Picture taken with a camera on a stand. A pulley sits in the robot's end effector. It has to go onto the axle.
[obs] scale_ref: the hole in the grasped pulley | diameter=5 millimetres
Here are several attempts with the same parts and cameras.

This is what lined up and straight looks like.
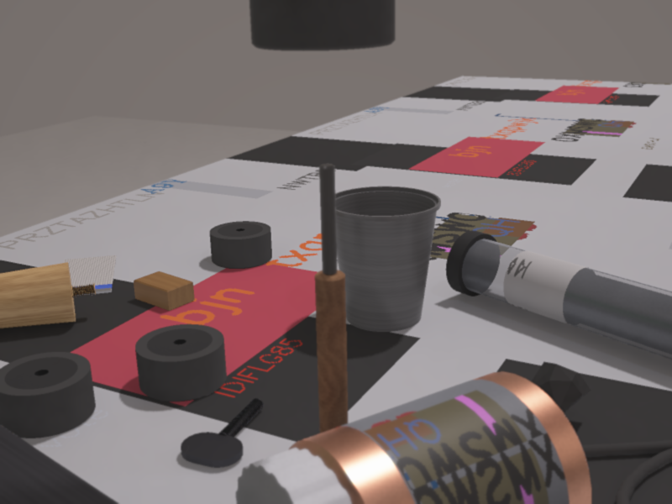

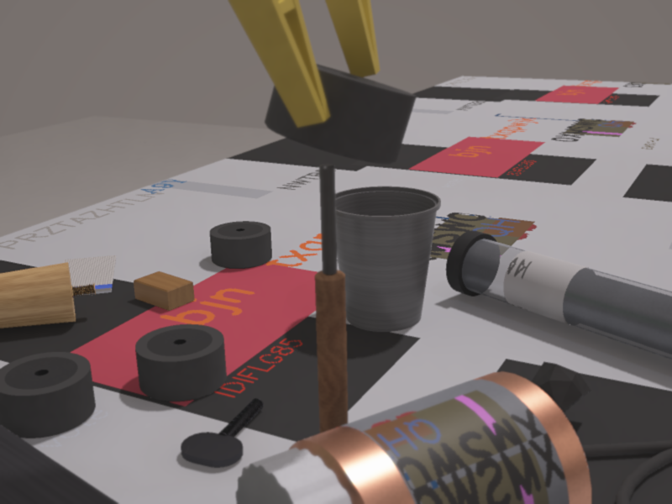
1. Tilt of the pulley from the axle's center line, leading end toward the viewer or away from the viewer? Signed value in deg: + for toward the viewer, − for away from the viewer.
+4
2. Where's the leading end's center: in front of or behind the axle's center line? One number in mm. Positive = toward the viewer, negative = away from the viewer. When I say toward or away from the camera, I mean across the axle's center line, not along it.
-0.7
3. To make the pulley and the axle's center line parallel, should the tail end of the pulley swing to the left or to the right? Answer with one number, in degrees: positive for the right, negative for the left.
-18
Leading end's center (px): (330, 143)
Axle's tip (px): (326, 164)
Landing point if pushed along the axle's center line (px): (330, 164)

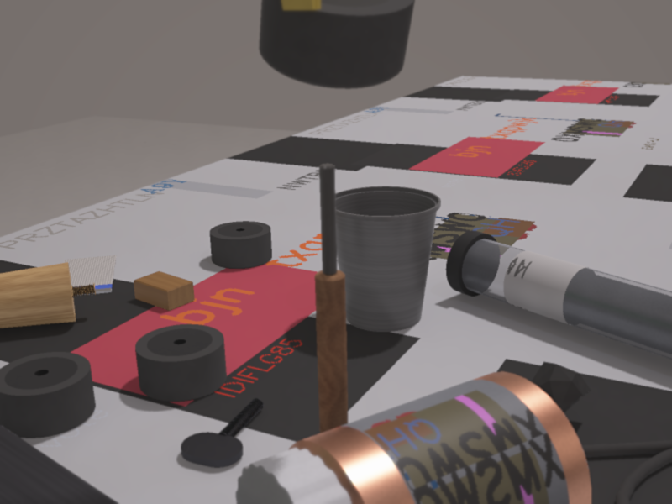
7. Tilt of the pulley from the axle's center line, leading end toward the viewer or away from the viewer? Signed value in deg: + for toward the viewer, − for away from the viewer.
-19
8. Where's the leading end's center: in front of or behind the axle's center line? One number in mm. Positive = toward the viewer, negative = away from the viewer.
+3.7
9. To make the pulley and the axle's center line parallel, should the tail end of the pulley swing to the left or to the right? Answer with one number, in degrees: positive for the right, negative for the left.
-7
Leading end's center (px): (331, 56)
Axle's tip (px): (326, 164)
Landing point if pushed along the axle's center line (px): (334, 168)

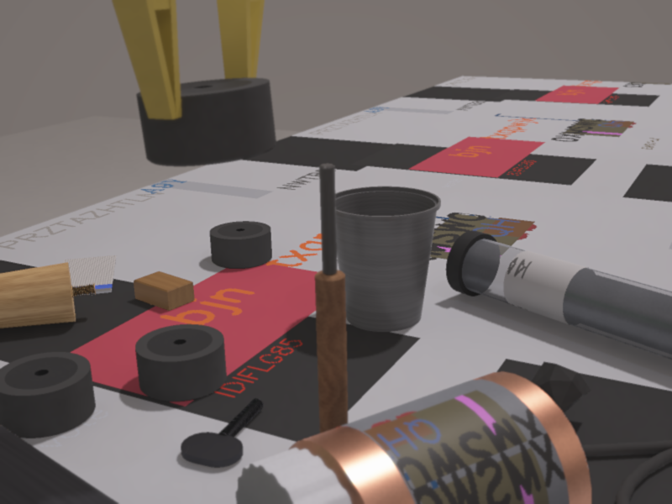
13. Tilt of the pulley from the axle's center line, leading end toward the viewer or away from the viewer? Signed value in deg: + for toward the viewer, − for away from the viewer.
+1
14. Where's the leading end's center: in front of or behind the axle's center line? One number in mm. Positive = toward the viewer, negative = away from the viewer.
-15.2
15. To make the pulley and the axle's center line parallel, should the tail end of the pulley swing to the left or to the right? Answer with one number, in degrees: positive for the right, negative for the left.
+4
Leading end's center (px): (212, 152)
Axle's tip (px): (326, 164)
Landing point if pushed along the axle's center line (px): (212, 157)

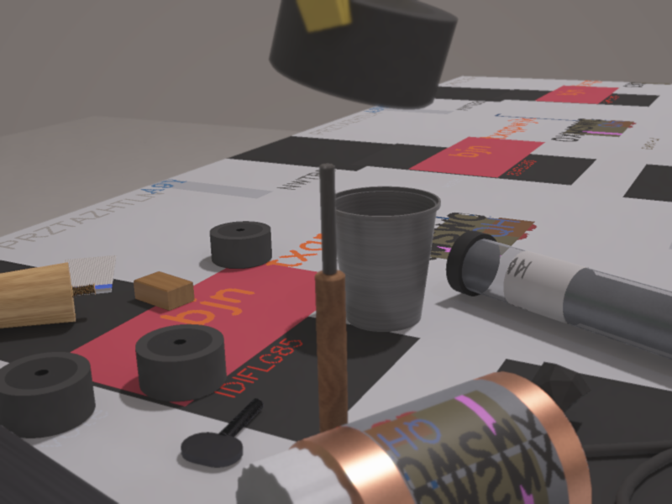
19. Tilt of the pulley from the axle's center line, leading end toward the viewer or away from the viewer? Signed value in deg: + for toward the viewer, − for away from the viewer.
-5
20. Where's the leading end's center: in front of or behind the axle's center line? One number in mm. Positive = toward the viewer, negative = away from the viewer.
+34.0
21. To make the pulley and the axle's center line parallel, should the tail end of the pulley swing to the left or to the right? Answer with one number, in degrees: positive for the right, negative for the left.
-15
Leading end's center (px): (351, 82)
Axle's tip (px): (326, 164)
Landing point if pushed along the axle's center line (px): (353, 199)

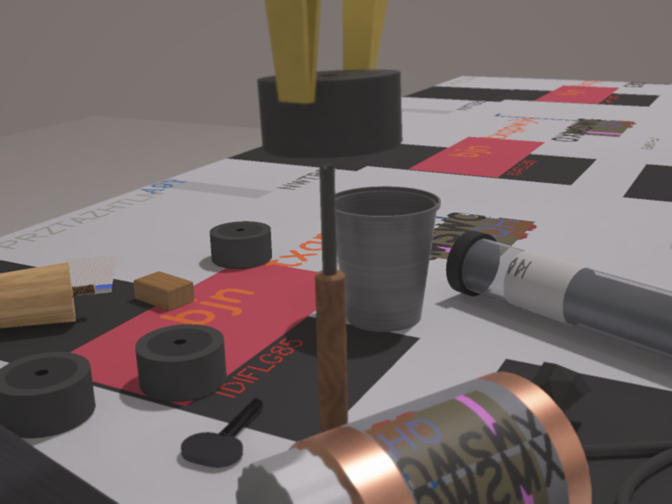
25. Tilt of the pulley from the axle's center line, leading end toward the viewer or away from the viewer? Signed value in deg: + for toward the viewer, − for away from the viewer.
+3
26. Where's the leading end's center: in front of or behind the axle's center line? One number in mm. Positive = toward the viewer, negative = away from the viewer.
+3.2
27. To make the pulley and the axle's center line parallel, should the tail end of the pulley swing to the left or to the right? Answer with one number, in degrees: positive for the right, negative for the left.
+2
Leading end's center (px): (332, 146)
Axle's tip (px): (326, 164)
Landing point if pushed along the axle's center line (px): (333, 167)

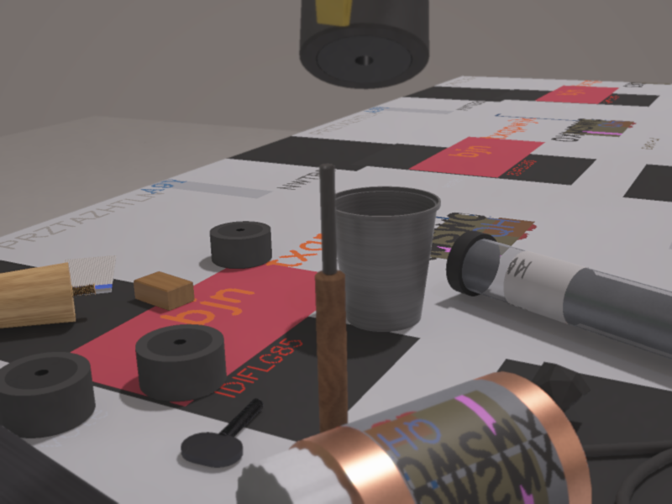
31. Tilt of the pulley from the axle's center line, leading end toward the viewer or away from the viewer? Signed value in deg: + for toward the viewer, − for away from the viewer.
+35
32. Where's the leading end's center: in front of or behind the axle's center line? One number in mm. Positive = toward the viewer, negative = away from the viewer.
-19.0
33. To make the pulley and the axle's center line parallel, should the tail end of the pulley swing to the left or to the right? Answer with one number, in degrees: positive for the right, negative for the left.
-2
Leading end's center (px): (364, 60)
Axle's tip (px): (326, 164)
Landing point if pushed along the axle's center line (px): (365, 148)

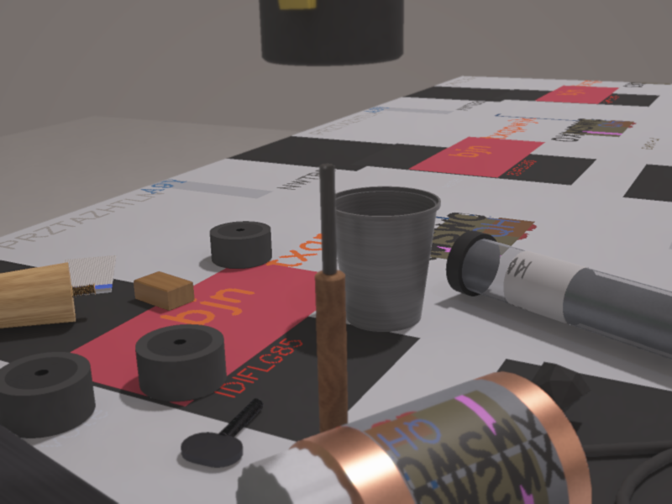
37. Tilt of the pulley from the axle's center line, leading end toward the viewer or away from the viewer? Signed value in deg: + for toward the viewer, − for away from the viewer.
0
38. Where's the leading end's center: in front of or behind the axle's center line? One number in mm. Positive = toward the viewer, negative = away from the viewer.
-1.6
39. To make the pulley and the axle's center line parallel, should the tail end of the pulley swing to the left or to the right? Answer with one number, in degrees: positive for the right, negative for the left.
0
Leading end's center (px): (332, 58)
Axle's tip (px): (326, 164)
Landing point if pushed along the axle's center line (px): (335, 163)
